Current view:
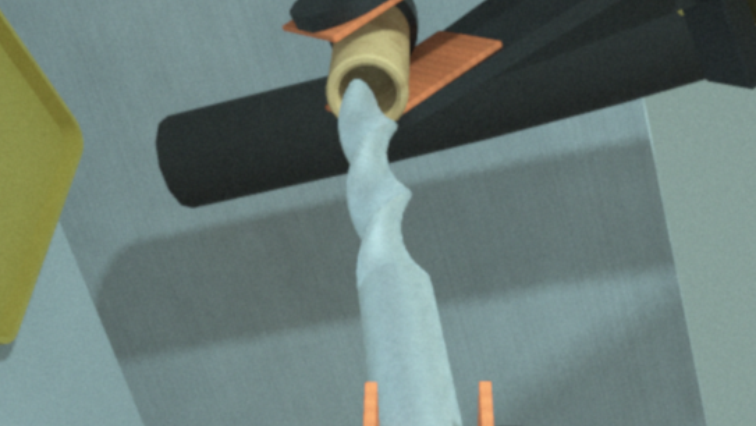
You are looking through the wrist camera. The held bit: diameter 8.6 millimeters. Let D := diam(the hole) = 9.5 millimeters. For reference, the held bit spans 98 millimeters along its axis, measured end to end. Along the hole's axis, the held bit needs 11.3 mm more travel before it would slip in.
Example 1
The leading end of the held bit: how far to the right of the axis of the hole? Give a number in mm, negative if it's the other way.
-0.4
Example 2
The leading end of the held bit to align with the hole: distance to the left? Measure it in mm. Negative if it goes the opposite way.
-0.4
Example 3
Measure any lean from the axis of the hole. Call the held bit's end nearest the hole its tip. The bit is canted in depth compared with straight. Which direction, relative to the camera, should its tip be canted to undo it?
Toward the camera
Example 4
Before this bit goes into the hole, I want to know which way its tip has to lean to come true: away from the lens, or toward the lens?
Toward the lens
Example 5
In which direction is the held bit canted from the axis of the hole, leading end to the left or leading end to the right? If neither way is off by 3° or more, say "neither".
Left
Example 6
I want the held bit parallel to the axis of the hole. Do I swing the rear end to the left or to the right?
Left
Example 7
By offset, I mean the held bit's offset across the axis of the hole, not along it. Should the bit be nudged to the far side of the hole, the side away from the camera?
Yes
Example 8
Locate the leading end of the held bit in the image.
(364,104)
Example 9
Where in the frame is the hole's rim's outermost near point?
(369,67)
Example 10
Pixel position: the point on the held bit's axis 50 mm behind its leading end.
(392,272)
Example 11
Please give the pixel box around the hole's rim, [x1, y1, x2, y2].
[338, 67, 396, 121]
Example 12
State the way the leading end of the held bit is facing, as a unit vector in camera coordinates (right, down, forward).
[-0.13, -0.57, 0.81]
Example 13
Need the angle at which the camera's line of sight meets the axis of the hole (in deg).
24°
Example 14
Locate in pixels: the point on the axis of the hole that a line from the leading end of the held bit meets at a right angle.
(364,125)
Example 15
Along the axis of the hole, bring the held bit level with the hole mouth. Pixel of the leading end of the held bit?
(366,74)
